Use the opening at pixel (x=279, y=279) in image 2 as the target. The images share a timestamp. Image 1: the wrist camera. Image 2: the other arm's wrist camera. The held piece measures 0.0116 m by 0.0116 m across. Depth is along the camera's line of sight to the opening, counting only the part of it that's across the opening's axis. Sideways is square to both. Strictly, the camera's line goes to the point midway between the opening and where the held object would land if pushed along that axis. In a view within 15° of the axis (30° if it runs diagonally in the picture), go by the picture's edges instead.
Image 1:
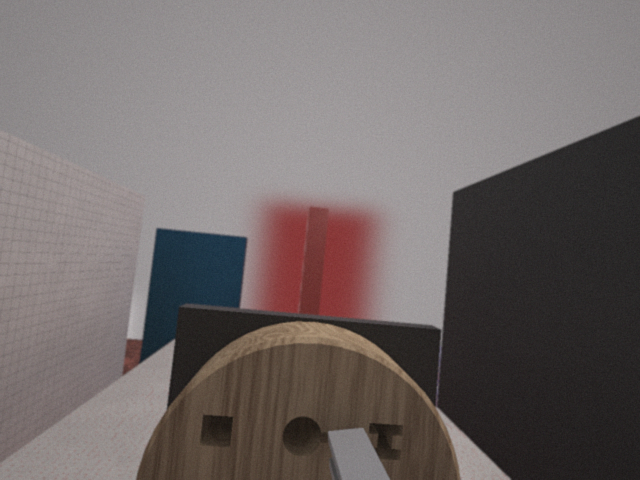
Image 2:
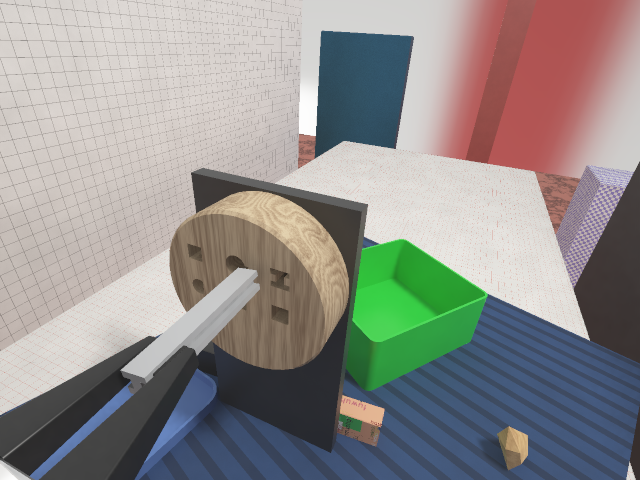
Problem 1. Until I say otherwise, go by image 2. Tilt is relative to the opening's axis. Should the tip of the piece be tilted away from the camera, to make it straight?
No
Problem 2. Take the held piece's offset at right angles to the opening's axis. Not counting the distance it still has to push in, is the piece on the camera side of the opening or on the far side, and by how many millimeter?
On the far side, 8.2 mm.
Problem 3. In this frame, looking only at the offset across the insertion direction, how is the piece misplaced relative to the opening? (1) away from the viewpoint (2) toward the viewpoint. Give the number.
1
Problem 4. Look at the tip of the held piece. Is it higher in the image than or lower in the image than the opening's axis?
higher
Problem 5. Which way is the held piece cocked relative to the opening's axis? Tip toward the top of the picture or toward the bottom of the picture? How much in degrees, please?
up, 1.2°
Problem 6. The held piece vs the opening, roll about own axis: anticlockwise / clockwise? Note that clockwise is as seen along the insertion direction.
anticlockwise
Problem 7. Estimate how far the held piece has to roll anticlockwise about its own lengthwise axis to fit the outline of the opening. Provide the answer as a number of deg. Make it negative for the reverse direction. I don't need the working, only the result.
-8.2
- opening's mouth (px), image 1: (384, 441)
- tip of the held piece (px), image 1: (346, 448)
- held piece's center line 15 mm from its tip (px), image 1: (356, 474)
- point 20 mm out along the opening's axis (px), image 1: (402, 475)
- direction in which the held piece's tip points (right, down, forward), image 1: [-0.11, 0.06, 0.99]
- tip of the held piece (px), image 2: (249, 278)
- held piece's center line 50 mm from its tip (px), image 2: (186, 338)
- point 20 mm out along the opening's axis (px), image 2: (259, 300)
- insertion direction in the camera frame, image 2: [0.41, -0.44, 0.80]
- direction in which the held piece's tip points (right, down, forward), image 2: [0.37, -0.44, 0.82]
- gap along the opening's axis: 7.3 mm
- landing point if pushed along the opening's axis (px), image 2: (256, 271)
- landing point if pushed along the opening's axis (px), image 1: (343, 437)
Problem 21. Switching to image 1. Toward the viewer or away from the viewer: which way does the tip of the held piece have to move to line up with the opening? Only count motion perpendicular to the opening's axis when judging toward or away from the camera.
away
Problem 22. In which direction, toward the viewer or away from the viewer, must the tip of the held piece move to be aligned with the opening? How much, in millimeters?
away, 7.4 mm
